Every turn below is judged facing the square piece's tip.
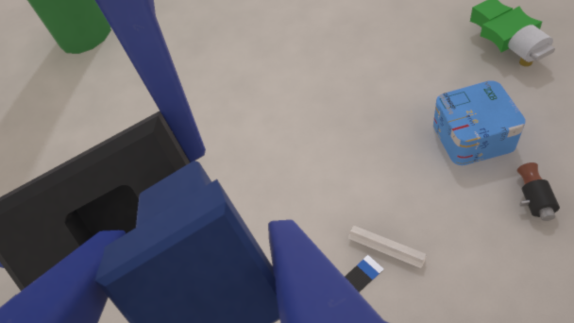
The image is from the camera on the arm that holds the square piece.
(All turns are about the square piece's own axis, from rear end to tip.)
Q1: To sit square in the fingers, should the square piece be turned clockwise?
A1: No

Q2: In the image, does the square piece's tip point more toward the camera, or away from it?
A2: Away
